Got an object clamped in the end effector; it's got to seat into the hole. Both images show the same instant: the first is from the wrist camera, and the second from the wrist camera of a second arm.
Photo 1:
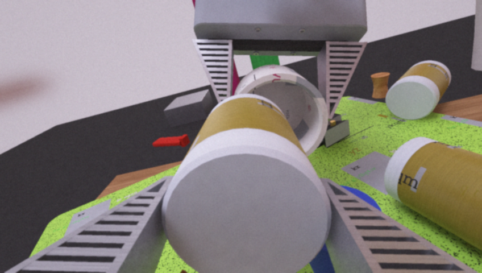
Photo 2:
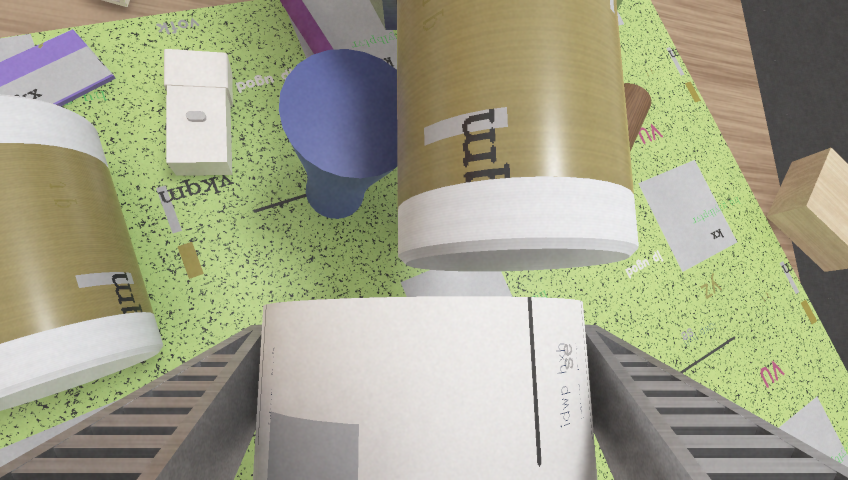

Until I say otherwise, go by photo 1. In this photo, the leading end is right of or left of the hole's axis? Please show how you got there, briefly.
Leading end at (246, 135), hole at (278, 123)
Gap along the axis ≈ 11.3 mm
Pushed straight in, it lands at (246, 129)
Its miss has a component of 32.2 px left
Scale that way ≈ 1.32 px/mm
Offset = 32.2 / 1.32 = 24.4 mm
So: Left
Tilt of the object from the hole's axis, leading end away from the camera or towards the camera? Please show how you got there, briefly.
If it were straight, the object would be seen about 22° from end-on
It's seen about 20° from end-on
Its rear end leans 22 - 20 = 2° towards the camera, so its leading end points away from the camera
So: Away
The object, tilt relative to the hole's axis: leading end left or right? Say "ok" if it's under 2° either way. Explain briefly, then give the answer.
Leading end at (246, 135)
50 mm back along its center line: (246, 167)
If it were straight, that would be at (246, 170)
The difference has a component of 0.9 px right
At about 1.88 px/mm, that's 0.9 / 1.88 = 0.5 mm
Its rear end leans asin(0.5 / 50) = 1° that way, so its leading end points left
So: ok
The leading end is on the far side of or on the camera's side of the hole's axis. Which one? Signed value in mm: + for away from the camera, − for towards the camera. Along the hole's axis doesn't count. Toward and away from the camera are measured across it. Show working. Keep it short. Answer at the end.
Photo 1: leading end at (246, 135), hole at (278, 123)
Photo 2: leading end at (512, 262), hole at (423, 306)
Let g be the gap along the axis, d the offset away from photo 1's camera, and s the offset to the right in photo 1
s ≈ -24.3 mm
In photo 1 it looks 0.3 mm out along the axis: 0.35 g + 0.92 d + 0.17 s = 0.3
In photo 2 it looks 11.1 mm out along the axis: 1.0 g - 0.04 d + 0.01 s = 11.1
Solving: g = 11.4 mm, d = 0.5 mm
So: 0.5
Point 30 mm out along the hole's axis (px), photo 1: (283, 139)
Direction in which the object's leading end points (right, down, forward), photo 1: [0.02, -0.34, 0.94]
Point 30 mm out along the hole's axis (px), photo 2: (421, 190)
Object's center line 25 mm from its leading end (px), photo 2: (508, 172)
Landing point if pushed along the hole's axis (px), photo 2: (514, 305)
